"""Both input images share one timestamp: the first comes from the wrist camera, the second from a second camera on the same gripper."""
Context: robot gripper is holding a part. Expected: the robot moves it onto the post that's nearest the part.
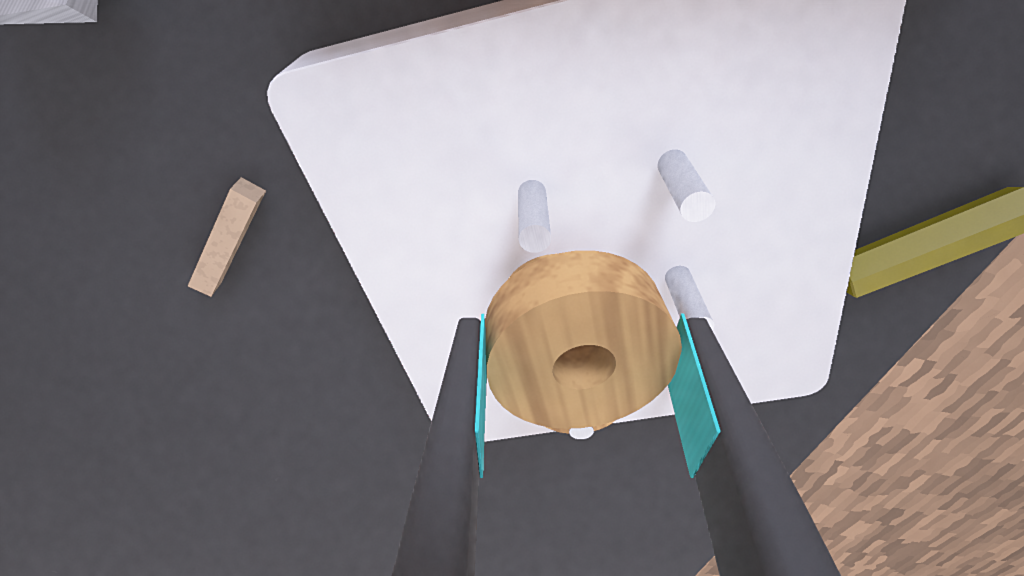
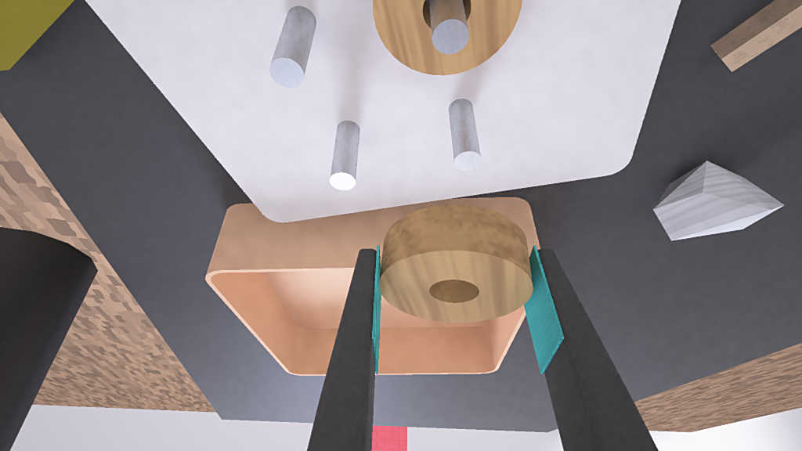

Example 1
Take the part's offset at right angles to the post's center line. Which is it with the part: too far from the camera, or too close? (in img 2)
Too close to the camera, 1.6 mm.

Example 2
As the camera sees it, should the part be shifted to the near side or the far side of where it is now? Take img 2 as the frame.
the far side

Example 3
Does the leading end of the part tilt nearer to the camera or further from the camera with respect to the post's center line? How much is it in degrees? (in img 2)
Further, 1.1°

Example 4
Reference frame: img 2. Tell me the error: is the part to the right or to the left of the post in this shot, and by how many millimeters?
To the left, 7.0 millimeters

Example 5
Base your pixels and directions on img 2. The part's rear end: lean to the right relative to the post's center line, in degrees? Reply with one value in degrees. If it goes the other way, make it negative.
-4.3
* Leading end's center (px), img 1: [573, 323]
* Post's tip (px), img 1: [535, 239]
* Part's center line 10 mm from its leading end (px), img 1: [581, 355]
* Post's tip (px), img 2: [467, 161]
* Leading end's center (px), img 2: [453, 248]
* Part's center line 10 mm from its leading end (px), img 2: [454, 280]
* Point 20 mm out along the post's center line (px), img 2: [474, 209]
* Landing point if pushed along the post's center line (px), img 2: [445, 160]
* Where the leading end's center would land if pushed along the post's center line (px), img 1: [561, 239]

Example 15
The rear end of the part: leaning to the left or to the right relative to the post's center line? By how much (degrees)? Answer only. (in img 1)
Right, 4.3°

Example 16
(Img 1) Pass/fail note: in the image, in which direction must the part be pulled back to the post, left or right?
Left

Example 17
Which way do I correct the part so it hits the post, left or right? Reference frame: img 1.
left
